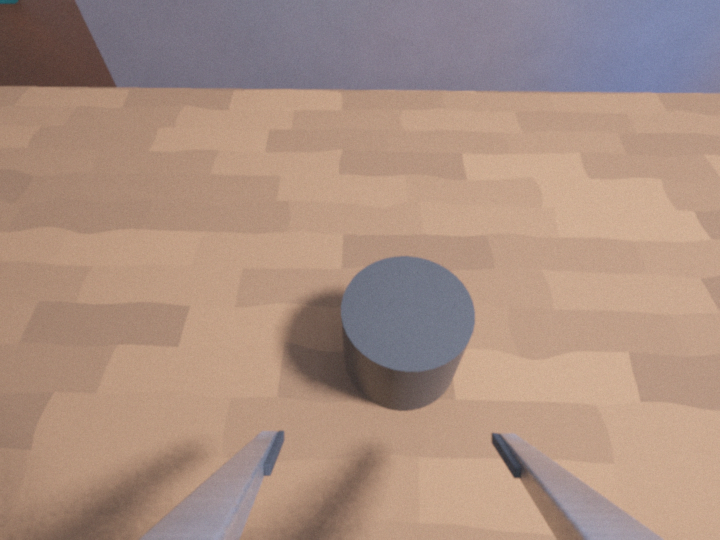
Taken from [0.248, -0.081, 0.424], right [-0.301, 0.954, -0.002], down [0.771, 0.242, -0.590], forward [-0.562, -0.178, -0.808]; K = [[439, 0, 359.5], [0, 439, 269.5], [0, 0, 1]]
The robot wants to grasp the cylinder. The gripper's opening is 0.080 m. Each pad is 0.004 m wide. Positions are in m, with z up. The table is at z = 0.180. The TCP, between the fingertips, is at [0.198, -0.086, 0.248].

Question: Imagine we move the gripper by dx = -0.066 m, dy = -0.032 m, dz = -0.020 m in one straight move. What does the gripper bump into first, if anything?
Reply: The cylinder

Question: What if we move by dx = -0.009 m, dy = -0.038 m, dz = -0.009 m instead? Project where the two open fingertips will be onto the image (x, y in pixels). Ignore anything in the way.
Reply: [215, 393] and [400, 394]

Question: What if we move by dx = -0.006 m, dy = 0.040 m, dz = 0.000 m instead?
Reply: [388, 452] and [600, 454]

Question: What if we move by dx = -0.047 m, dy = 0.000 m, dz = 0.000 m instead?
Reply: [326, 331] and [505, 333]

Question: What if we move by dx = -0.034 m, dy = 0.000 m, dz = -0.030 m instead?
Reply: [320, 384] and [485, 386]

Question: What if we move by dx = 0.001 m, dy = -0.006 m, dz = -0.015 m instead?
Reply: [274, 443] and [466, 445]

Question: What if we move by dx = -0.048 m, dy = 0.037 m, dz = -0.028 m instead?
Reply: [401, 378] and [566, 380]
